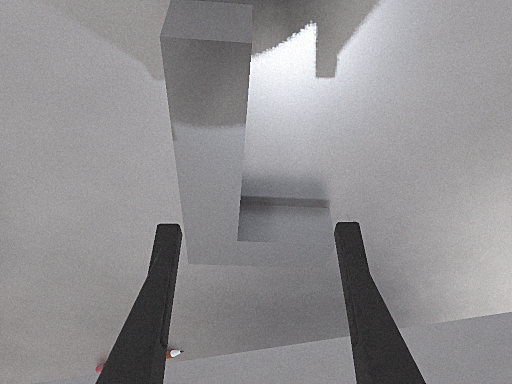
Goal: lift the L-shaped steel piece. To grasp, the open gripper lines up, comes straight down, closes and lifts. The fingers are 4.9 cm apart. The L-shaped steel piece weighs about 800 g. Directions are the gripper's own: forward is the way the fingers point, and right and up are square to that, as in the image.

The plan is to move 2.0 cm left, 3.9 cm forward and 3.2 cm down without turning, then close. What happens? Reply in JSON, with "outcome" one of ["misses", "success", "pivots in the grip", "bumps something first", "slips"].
{"outcome": "success"}

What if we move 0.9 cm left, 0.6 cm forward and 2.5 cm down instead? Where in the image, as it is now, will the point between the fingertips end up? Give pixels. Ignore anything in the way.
[234, 252]

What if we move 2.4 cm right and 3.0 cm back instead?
[346, 319]

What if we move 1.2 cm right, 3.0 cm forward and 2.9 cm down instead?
[285, 207]

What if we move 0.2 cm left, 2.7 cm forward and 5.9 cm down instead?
[254, 249]

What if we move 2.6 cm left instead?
[177, 229]

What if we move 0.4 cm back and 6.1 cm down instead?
[259, 312]

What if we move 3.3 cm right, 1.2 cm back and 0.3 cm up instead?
[370, 255]
